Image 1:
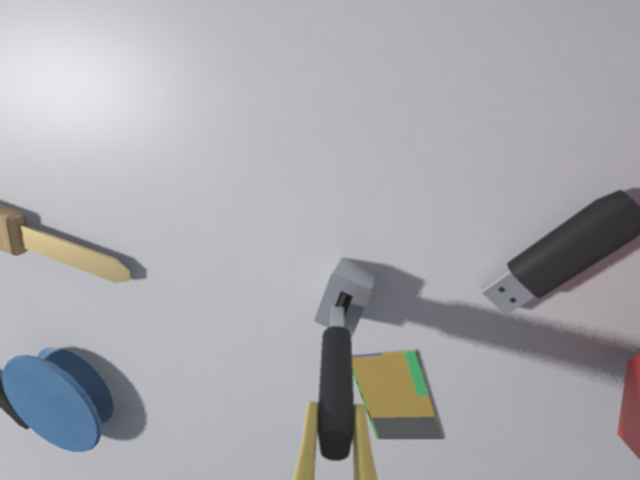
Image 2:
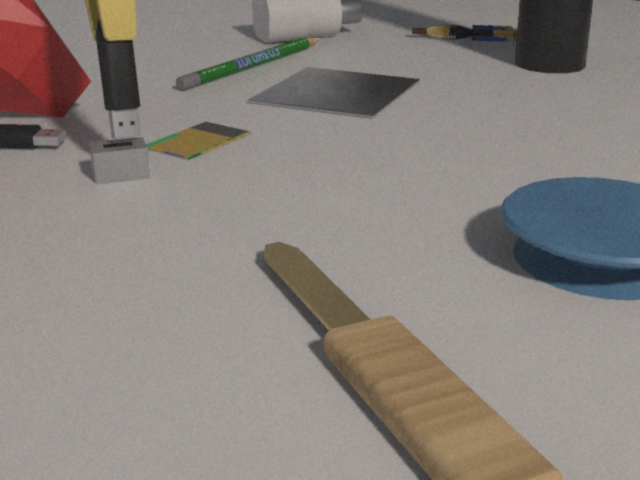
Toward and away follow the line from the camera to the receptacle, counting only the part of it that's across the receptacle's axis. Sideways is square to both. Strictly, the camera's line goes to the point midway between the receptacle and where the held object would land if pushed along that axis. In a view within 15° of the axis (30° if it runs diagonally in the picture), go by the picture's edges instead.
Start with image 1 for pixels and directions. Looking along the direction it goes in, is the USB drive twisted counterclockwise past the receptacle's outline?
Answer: Yes.
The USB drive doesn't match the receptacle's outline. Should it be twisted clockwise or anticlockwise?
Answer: clockwise
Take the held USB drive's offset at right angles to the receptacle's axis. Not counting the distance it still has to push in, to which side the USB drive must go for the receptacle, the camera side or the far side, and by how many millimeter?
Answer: To the camera side, 4.0 mm.
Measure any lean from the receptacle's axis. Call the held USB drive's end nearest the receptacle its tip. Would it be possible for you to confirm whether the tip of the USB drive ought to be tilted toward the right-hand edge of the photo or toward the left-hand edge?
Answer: It ought to be tilted toward the right-hand edge.
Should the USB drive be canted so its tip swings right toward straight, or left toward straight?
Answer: Right
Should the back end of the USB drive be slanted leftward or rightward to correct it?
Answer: It should be slanted leftward.
